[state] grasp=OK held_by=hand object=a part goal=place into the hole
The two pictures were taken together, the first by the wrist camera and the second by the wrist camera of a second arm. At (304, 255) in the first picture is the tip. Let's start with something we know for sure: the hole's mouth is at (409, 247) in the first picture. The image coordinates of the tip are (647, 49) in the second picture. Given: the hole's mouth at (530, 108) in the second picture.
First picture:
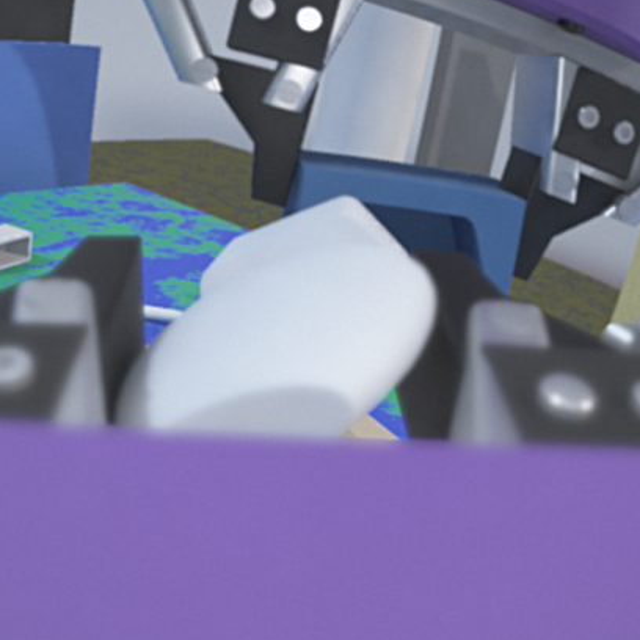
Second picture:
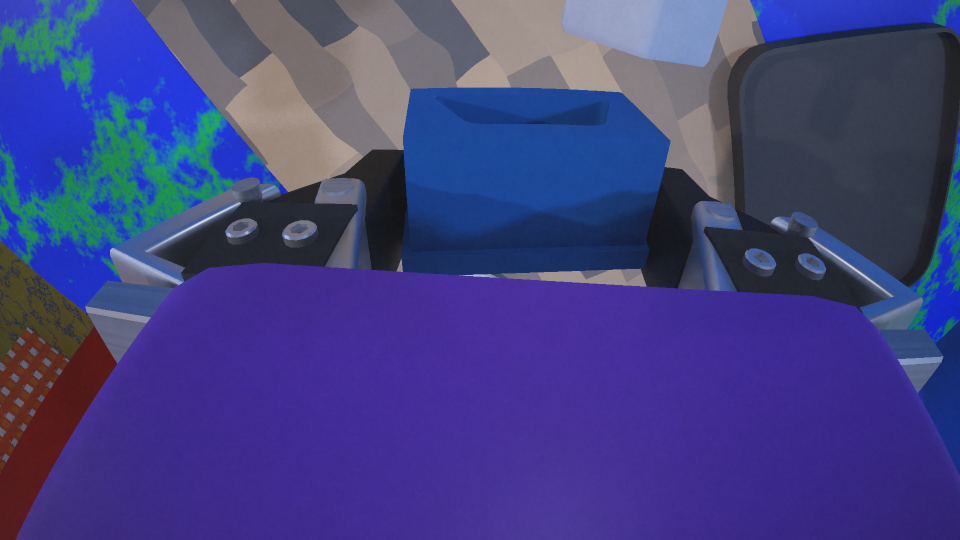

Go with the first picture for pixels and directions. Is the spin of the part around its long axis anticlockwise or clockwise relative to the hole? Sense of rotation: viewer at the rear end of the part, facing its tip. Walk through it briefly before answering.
Across its tip, its midline runs from (224, 286) to (388, 224)
Matched to the hole, that would run from (217, 243) to (393, 268)
So it's rolled about 29° anticlockwise
Answer: anticlockwise
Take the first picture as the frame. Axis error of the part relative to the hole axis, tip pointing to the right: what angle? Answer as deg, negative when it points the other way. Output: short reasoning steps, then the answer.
Tip at (304, 255)
50 mm back along its center line: (268, 362)
If it were straight, that would be at (341, 373)
The difference has a component of 73.2 px to the left
At about 10.57 px/mm, that's 73.2 / 10.57 = 6.9 mm
Its rear end leans asin(6.9 / 50) = 8° that way, so its tip points to the right
Answer: +8
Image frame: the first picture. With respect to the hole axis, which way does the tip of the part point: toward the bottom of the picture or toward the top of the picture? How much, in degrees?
1 deg down
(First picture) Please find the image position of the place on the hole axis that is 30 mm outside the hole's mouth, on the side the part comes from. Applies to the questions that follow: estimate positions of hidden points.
(453, 294)
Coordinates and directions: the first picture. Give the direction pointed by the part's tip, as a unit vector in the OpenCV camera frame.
[0.22, -0.39, 0.89]
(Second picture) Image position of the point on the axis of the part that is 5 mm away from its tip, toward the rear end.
(655, 22)
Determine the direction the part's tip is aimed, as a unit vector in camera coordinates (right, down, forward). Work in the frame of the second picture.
[-0.16, 0.77, 0.62]
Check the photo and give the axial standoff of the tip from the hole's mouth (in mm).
11.2
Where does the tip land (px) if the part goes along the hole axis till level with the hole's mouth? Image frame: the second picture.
(637, 110)
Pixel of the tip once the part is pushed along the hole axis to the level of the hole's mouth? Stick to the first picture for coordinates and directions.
(300, 241)
